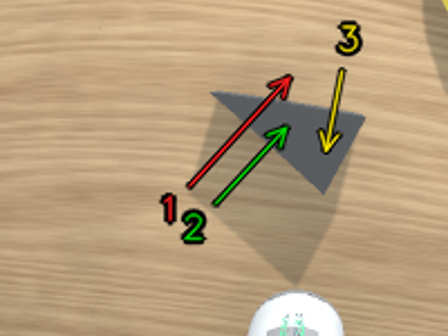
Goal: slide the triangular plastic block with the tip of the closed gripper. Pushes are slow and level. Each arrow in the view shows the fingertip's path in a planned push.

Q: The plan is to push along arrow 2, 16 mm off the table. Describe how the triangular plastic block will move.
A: It slides, and turns clockwise by about 25° (seen from above).
